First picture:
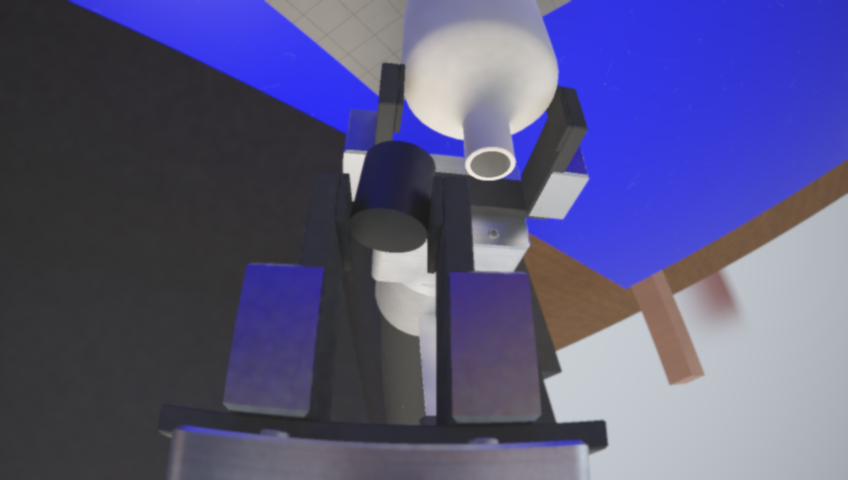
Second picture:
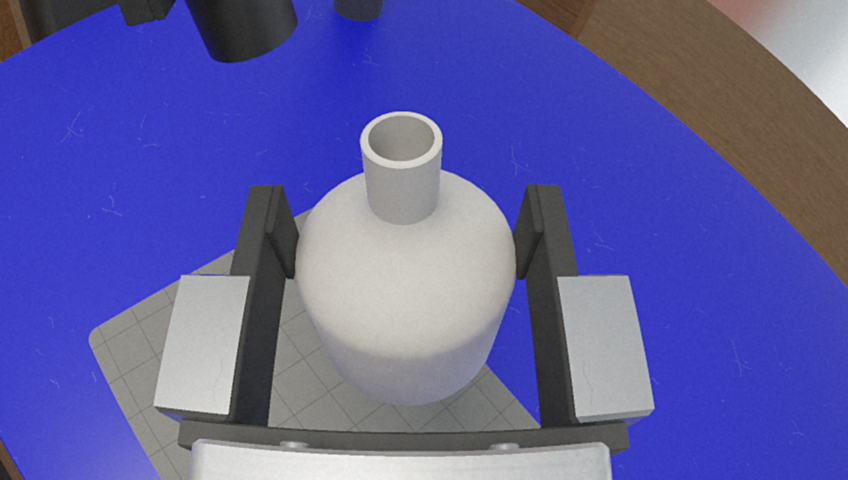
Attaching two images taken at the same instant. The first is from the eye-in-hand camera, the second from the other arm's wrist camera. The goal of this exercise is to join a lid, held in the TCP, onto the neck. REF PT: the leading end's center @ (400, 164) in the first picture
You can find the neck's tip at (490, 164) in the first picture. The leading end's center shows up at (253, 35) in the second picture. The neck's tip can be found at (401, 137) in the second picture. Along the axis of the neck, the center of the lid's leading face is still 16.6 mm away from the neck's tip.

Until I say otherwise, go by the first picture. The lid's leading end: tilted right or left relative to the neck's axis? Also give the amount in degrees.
6.2° right
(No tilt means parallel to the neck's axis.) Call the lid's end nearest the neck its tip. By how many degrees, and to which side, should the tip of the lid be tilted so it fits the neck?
6.2° to the left
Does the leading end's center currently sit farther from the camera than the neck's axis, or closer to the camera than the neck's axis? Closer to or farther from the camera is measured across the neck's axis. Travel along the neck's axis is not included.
closer
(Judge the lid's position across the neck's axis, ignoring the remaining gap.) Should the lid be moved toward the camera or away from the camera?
away from the camera
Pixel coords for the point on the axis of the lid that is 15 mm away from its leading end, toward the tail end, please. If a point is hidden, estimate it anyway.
(391, 209)
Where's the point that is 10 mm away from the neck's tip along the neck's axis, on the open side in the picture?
(493, 189)
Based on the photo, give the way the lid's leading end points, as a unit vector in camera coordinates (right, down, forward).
[0.12, -0.84, 0.53]
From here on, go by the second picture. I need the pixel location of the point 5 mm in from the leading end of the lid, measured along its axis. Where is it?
(245, 15)
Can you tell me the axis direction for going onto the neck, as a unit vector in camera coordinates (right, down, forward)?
[0.00, 0.55, 0.83]
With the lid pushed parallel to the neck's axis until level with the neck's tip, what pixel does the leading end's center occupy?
(269, 96)
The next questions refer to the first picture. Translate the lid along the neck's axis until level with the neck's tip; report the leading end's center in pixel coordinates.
(401, 122)
